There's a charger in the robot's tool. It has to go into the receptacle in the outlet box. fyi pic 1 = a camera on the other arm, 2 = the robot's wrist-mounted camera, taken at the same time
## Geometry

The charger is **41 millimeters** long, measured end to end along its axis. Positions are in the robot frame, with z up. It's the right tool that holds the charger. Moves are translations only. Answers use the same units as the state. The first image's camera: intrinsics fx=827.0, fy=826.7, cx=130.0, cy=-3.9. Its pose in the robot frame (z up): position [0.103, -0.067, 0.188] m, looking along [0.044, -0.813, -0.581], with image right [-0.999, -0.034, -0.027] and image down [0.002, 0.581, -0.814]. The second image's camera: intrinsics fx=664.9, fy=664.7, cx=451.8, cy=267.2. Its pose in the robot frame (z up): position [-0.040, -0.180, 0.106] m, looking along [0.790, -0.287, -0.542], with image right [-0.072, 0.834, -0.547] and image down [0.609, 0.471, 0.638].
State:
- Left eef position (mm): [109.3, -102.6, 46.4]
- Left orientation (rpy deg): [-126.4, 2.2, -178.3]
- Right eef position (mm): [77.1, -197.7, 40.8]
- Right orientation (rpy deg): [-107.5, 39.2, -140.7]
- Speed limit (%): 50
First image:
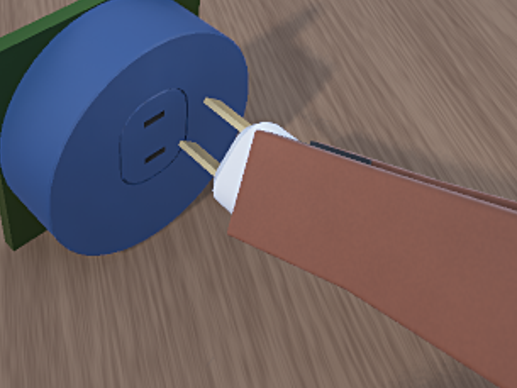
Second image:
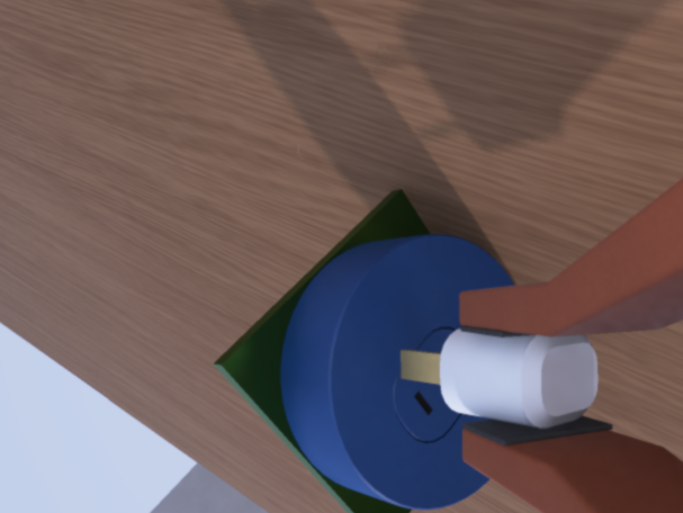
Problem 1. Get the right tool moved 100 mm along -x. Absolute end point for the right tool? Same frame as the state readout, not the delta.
[-22.9, -197.7, 40.8]
